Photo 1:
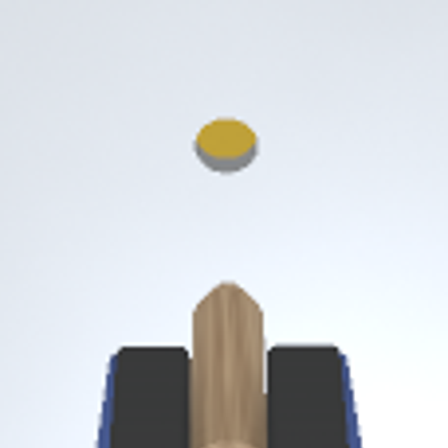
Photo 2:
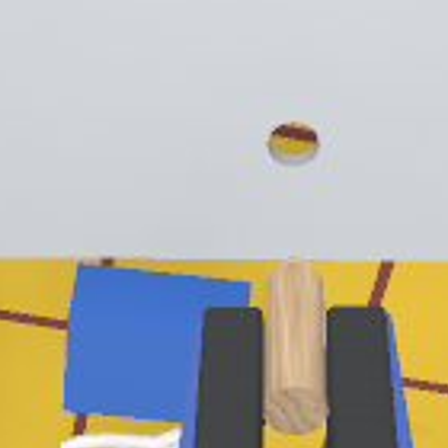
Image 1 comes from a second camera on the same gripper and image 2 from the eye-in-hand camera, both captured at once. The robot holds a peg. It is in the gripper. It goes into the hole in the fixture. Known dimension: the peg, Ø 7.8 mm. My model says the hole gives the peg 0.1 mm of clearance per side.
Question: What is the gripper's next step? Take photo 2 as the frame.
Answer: It's lined up and straight, so slide it straight in.
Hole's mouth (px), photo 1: [226, 146]
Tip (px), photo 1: [227, 294]
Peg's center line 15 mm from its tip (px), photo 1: [228, 377]
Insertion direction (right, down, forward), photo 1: [0.00, -0.64, 0.77]
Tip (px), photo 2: [294, 266]
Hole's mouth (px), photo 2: [293, 144]
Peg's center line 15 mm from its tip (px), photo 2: [294, 334]
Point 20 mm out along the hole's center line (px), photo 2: [294, 217]
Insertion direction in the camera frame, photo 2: [0.00, -0.64, 0.77]
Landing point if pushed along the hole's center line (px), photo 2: [293, 144]
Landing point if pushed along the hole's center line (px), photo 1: [226, 146]
